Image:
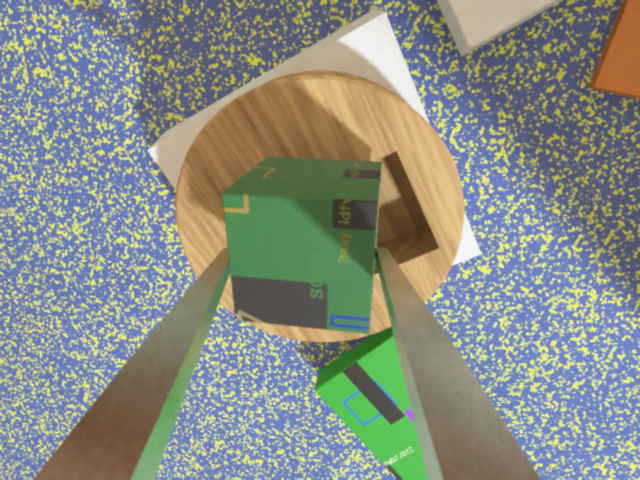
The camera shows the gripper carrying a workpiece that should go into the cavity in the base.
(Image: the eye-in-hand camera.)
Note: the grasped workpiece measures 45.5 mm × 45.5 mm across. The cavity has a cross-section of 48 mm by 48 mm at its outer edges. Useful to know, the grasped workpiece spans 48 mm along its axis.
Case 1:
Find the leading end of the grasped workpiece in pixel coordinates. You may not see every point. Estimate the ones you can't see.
[323, 213]

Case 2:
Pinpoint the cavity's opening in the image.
[366, 225]

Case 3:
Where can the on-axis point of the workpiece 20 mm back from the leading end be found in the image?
[314, 232]

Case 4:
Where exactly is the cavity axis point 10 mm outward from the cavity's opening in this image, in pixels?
[367, 235]

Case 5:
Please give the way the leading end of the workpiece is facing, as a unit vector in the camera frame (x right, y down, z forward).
[0.16, -0.41, 0.90]

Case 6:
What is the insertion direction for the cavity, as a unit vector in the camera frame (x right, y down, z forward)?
[0.05, -0.44, 0.90]

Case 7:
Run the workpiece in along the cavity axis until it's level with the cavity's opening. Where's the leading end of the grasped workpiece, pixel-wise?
[323, 209]

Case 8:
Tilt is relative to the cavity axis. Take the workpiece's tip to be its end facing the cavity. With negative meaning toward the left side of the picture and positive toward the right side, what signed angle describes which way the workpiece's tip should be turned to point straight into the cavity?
-7°

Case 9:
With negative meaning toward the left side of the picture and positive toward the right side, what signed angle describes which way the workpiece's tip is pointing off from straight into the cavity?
+7°

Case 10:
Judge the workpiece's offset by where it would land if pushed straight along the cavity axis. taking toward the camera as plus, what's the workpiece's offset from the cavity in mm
+8 mm

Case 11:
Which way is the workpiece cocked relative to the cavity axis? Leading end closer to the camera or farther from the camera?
Farther

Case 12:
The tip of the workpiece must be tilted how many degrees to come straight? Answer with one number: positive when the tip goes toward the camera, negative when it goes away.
+2°

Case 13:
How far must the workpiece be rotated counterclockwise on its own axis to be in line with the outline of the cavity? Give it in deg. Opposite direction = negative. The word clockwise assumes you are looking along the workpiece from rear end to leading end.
28

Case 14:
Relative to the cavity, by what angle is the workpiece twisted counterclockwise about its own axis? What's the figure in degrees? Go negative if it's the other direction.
-28

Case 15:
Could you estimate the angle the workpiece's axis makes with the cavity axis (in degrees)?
7
